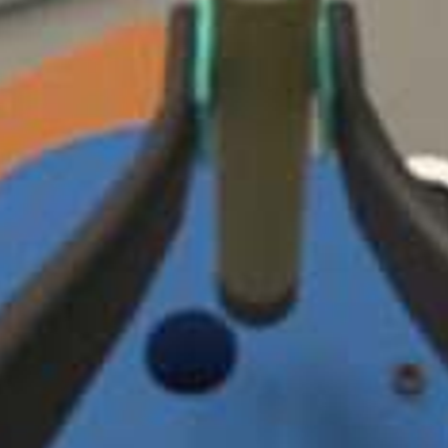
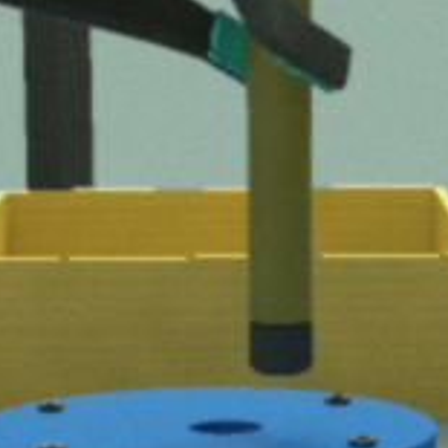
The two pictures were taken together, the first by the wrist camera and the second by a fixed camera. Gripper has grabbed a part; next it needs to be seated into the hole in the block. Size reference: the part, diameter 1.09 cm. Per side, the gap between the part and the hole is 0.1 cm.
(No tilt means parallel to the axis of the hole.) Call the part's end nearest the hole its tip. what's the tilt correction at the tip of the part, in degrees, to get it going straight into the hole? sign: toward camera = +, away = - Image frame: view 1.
+3°

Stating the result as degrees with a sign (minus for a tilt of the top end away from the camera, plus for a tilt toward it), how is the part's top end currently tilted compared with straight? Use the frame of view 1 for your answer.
+3°

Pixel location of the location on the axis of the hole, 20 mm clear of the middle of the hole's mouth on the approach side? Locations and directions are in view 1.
[182, 279]

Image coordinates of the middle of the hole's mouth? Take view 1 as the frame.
[190, 351]

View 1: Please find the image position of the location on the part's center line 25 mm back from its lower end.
[259, 200]

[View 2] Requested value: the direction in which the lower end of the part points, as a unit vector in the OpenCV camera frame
[0.01, 0.97, 0.26]

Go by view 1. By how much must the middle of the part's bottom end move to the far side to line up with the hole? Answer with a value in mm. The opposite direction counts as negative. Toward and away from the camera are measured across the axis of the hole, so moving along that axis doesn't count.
-2.5

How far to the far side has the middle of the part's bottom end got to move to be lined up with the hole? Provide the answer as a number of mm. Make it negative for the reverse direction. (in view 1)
-2.5

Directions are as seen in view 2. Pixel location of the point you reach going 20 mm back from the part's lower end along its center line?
[280, 253]

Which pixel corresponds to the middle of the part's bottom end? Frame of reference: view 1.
[257, 293]

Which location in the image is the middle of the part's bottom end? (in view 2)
[281, 370]

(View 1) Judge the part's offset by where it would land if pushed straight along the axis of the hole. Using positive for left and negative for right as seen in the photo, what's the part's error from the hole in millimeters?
-9.4 mm

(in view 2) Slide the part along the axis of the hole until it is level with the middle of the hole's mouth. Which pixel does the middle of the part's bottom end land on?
[281, 428]

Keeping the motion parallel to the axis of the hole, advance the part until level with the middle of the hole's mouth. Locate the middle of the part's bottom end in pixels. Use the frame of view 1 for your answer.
[258, 328]

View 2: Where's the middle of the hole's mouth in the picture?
[225, 427]

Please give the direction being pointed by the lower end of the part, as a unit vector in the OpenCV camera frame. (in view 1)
[-0.01, 0.60, 0.80]
